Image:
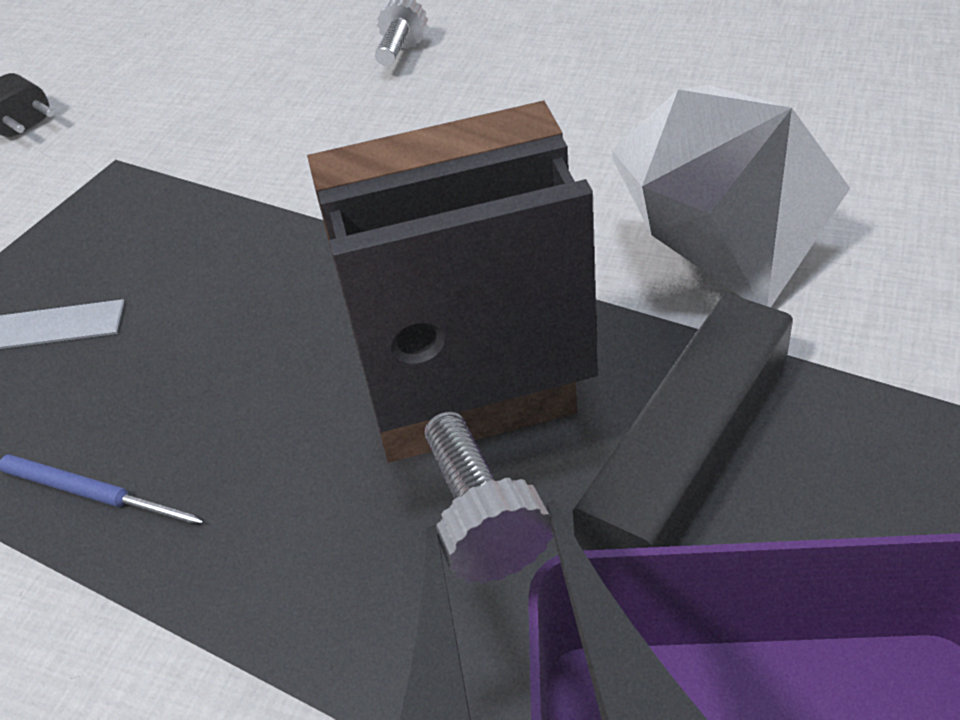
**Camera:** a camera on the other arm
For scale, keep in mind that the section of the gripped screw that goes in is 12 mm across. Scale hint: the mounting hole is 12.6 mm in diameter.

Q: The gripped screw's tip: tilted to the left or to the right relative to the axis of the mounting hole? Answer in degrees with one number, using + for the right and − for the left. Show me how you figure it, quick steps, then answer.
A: Tip at x=443, y=426
30 mm back along its center line: x=482, y=505
If it were straight, that would be at x=469, y=509
The difference has a component of 13.9 px to the right
At about 3.83 px/mm, that's 13.9 / 3.83 = 3.6 mm
Its back end leans asin(3.6 / 30) = 7° that way, so its tip points to the left
Answer: -7
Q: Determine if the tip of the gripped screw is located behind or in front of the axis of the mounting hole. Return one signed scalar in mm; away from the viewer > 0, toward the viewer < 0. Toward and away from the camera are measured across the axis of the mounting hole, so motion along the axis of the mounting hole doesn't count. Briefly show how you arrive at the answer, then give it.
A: Tip at x=443, y=426, mounting hole at x=417, y=343
Gap along the axis ≈ 35.2 mm
Pushed straight in, it lands at x=418, y=342
Its miss has a component of 0.5 px toward the viewer
Scale that way ≈ 2.35 px/mm
Offset = 0.5 / 2.35 = 0.2 mm
Answer: -0.2
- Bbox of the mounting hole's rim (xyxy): [397, 328, 438, 358]
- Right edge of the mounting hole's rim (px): x=437, y=337
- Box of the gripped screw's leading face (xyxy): [424, 411, 462, 441]
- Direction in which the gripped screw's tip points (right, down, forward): [-0.36, -0.64, 0.68]
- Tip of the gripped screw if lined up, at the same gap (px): x=443, y=427
